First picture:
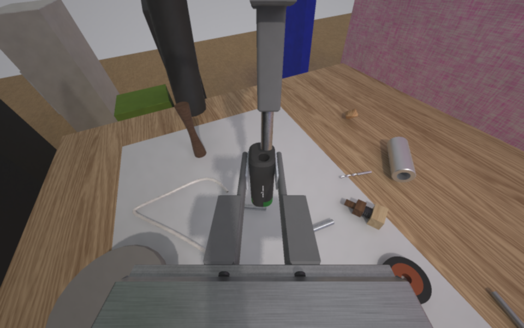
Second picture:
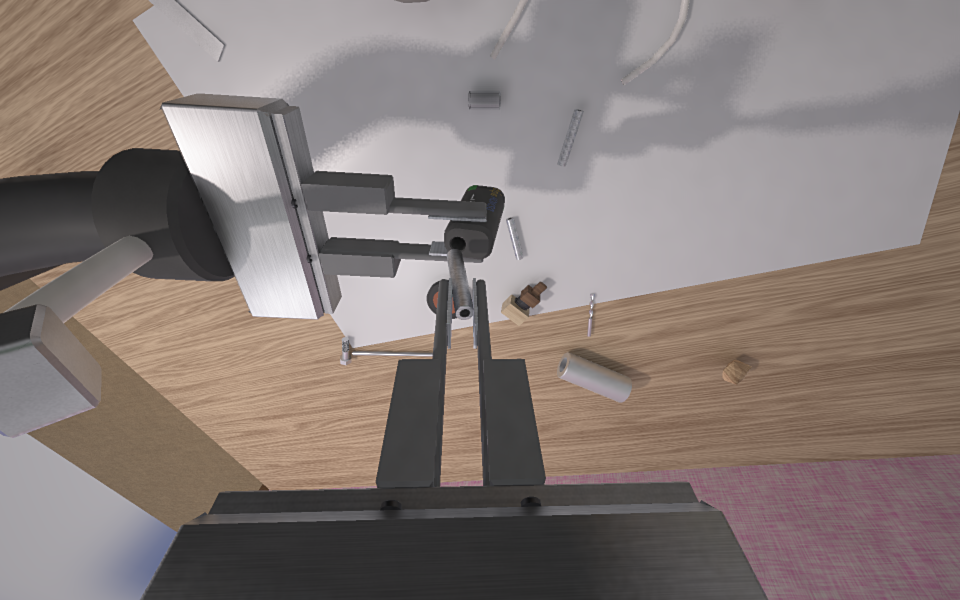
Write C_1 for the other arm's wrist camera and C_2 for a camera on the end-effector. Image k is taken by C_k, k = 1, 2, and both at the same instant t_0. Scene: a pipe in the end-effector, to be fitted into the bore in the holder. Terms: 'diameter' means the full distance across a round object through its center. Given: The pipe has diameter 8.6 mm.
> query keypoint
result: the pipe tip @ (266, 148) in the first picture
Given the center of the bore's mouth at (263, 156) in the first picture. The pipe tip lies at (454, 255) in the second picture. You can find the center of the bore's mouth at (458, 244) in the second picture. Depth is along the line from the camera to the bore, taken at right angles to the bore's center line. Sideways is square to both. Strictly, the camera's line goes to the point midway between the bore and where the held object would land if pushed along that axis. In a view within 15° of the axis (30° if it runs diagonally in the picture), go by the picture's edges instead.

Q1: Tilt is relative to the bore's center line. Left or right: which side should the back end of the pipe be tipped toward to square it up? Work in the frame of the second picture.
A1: Left
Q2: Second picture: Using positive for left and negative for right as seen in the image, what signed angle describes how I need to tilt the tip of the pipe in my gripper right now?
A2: -17°
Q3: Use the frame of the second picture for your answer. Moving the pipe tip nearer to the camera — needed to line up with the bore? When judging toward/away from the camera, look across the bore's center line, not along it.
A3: yes
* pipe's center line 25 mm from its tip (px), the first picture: (267, 115)
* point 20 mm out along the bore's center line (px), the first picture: (263, 137)
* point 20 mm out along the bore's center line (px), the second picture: (450, 262)
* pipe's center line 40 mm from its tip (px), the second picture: (462, 301)
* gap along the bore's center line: 9 mm
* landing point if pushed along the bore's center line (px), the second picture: (458, 247)
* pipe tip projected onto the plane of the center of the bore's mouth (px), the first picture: (266, 156)
